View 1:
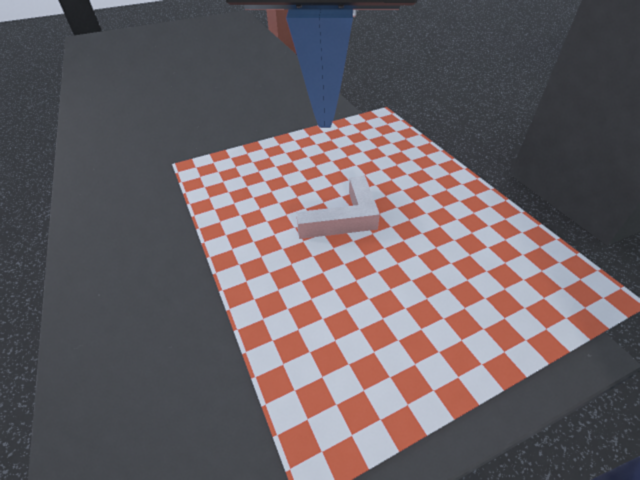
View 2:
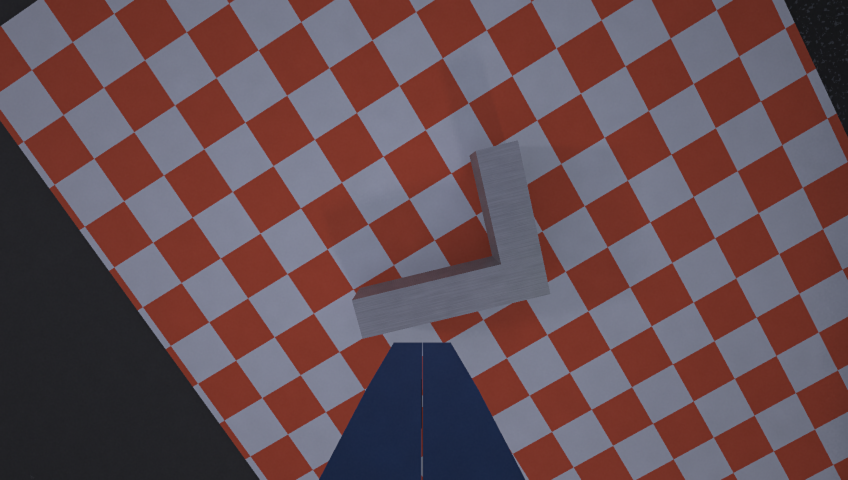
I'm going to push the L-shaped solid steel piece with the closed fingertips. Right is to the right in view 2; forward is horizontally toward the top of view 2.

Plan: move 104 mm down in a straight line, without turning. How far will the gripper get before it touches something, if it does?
All the way
